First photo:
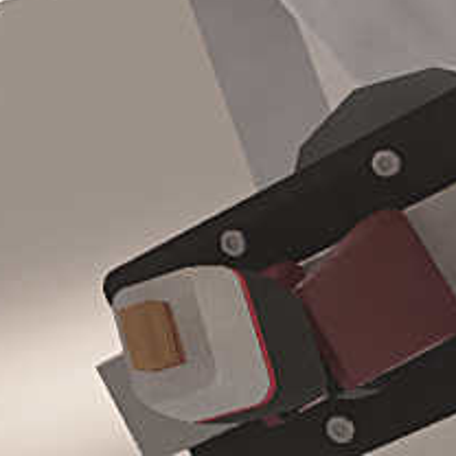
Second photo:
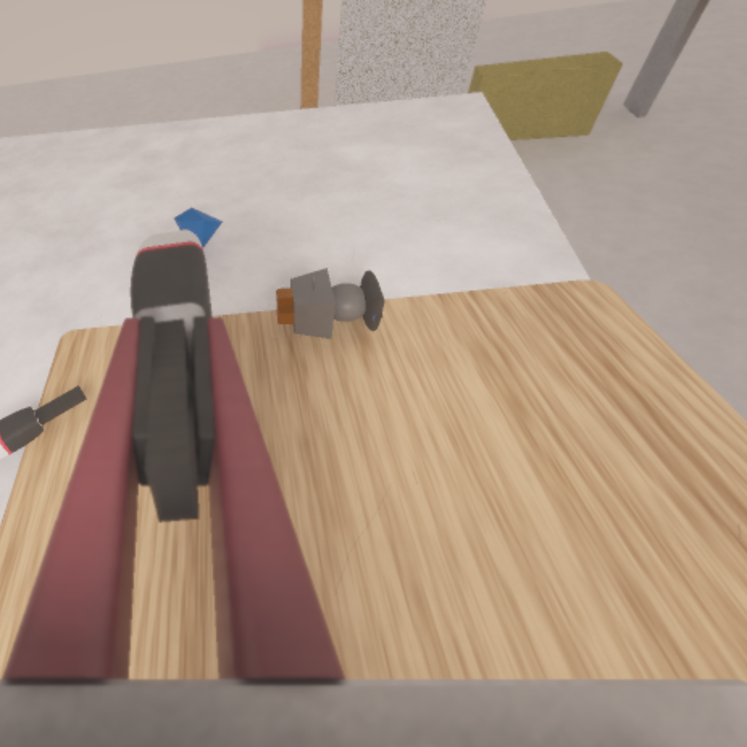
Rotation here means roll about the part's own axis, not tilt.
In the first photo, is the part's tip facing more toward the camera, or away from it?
Toward

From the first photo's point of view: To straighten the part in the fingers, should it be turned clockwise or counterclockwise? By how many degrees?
8.3° counterclockwise

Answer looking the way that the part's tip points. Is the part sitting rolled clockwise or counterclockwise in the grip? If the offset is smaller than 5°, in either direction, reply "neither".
Counterclockwise

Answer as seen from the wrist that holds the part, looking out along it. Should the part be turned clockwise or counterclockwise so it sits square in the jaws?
Clockwise

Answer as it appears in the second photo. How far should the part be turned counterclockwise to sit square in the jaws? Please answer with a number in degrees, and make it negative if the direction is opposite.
-8.3
